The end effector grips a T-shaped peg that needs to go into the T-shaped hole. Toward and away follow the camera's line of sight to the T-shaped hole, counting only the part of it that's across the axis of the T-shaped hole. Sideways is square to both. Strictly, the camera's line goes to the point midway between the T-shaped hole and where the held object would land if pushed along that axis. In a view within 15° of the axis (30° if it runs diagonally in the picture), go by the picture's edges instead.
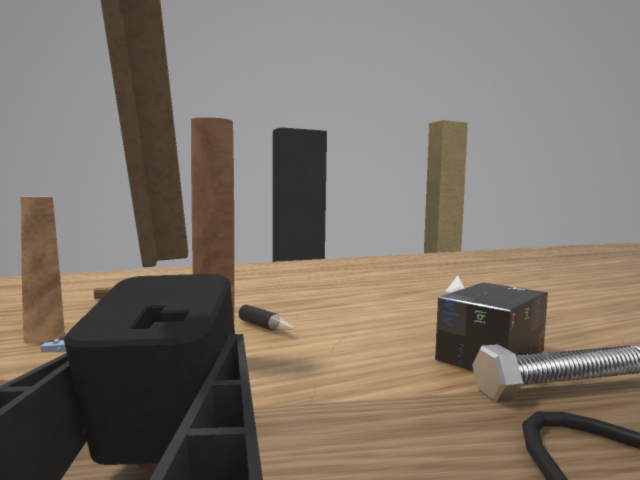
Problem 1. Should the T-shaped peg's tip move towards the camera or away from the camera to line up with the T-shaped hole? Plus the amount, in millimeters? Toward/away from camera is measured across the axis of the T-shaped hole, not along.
Towards, 3.5 mm
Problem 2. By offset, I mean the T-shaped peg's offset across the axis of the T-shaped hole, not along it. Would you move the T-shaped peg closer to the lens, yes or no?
Yes
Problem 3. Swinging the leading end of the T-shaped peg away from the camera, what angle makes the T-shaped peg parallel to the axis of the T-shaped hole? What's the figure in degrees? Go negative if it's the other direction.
-5
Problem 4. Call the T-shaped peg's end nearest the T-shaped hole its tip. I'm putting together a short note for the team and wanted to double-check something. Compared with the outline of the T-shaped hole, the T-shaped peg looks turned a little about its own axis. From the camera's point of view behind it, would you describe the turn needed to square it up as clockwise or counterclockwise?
Clockwise
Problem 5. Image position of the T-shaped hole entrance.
x=162, y=315
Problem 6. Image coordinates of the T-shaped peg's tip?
x=166, y=257
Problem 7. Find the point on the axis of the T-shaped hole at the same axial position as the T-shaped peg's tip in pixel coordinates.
x=155, y=264
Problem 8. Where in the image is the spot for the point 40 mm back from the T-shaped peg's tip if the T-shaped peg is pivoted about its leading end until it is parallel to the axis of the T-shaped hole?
x=139, y=64
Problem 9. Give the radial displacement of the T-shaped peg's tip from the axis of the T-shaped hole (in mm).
4.4 mm
